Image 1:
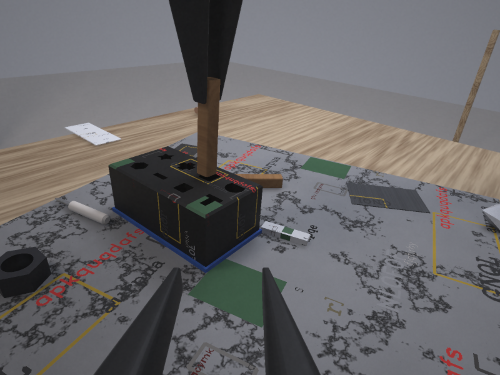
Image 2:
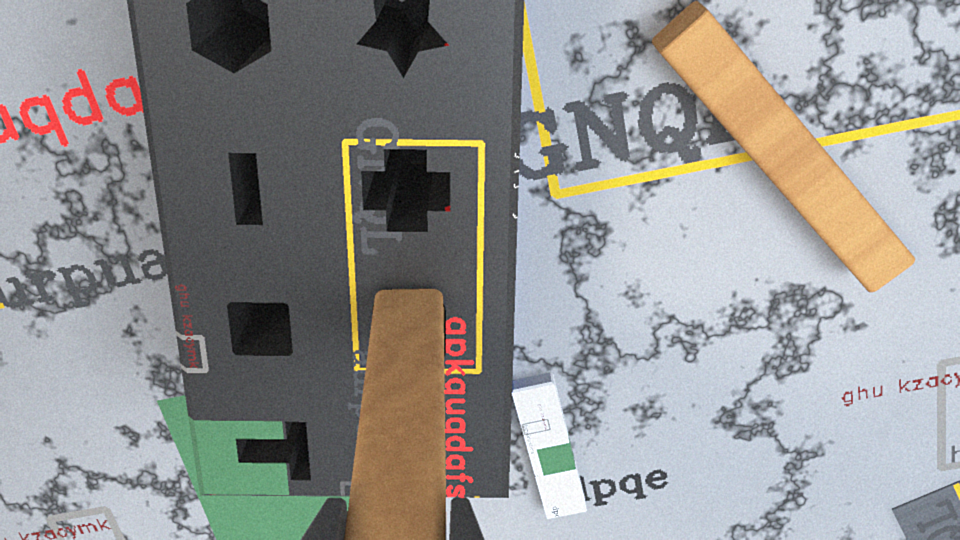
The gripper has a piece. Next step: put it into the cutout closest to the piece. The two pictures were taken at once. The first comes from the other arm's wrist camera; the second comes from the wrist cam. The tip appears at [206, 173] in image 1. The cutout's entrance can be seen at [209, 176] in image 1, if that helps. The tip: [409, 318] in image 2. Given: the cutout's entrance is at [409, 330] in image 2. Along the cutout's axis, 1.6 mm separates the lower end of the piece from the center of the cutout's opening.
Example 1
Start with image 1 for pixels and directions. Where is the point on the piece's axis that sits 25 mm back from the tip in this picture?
[207, 147]
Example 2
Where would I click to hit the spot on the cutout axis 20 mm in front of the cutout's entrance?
[209, 156]
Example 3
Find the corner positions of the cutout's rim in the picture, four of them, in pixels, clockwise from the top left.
[197, 176], [209, 171], [221, 176], [209, 181]
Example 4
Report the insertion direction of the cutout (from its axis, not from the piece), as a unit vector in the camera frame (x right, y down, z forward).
[-0.06, 0.88, 0.47]
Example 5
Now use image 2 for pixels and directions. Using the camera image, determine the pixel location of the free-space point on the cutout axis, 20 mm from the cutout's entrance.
[402, 383]
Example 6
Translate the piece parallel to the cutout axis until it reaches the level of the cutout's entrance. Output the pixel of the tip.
[410, 314]
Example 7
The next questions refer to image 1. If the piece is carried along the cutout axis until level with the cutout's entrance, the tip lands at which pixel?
[206, 174]
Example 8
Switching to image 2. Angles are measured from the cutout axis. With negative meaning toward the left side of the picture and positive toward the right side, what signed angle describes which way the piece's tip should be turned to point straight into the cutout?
+2.3°
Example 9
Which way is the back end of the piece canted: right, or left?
It's canted right.
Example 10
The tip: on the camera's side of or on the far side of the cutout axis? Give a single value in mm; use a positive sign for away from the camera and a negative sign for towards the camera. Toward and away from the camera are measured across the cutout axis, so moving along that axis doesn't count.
-3.8
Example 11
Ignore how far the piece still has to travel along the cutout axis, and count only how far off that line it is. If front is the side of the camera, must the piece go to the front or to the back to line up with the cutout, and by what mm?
To the back, 3.8 mm.
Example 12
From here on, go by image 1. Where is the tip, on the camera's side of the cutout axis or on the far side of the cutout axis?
far side
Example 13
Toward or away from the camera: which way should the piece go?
Toward the camera
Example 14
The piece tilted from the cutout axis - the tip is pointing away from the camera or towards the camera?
towards
